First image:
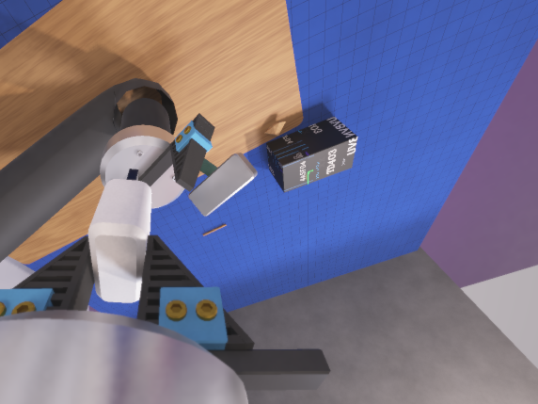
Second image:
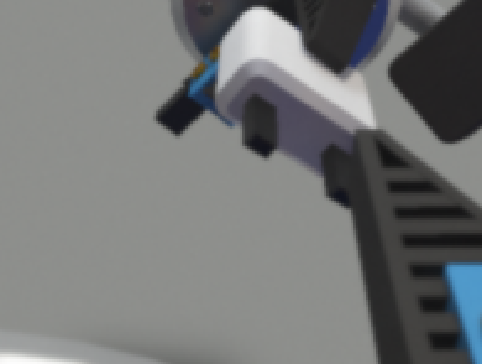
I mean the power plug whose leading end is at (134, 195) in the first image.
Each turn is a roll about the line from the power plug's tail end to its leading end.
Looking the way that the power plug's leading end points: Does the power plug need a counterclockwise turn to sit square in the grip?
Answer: yes
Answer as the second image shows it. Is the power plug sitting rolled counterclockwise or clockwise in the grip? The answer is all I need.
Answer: counterclockwise
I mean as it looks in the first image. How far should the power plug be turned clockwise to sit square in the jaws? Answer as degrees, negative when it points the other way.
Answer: -6
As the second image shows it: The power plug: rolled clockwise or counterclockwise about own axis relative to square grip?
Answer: counterclockwise
